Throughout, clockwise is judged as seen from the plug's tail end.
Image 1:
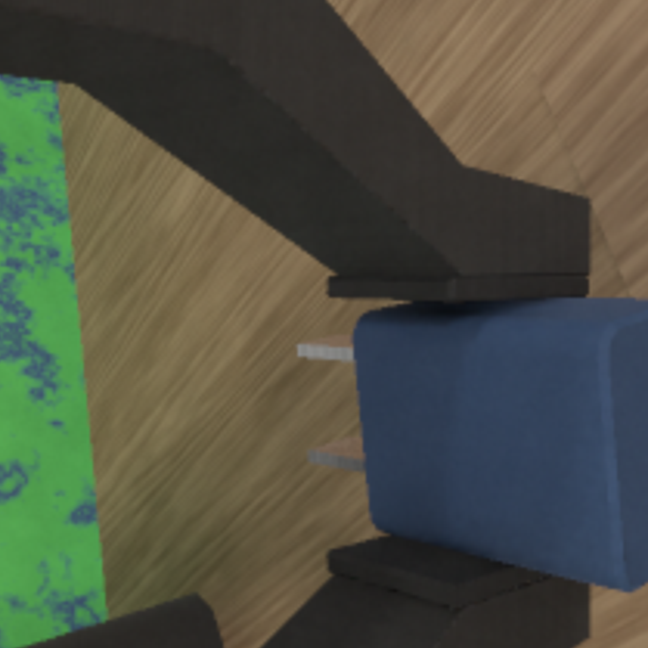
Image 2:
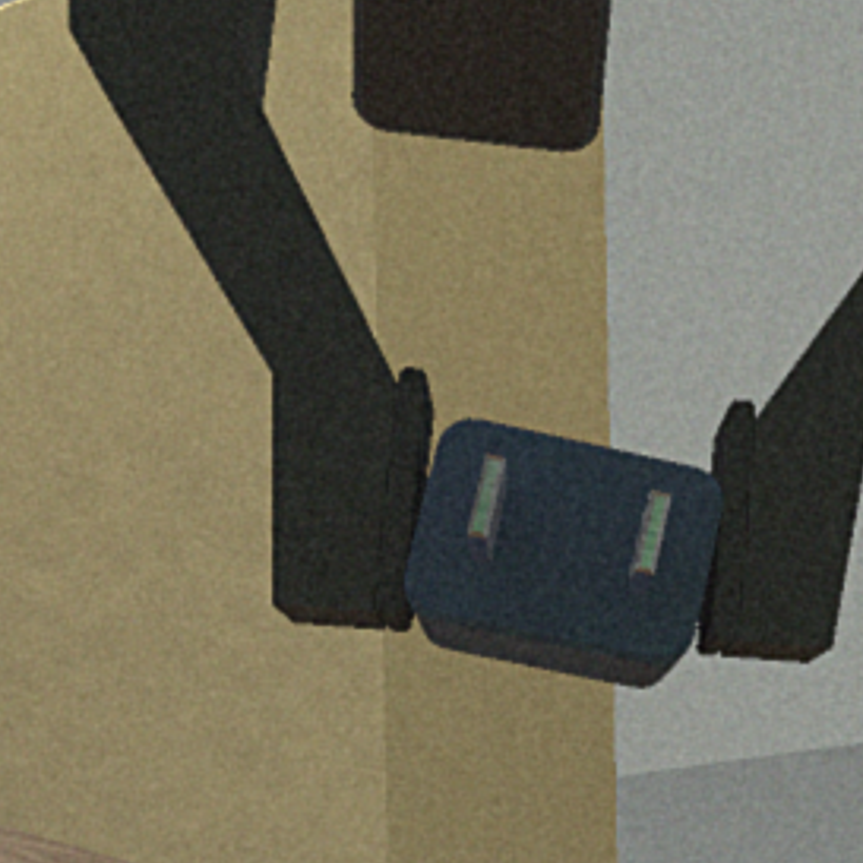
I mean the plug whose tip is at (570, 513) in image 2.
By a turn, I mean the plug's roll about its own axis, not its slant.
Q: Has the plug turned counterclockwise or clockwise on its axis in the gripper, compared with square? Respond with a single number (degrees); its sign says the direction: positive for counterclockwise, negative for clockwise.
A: 7.4
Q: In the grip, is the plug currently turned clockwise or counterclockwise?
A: Counterclockwise
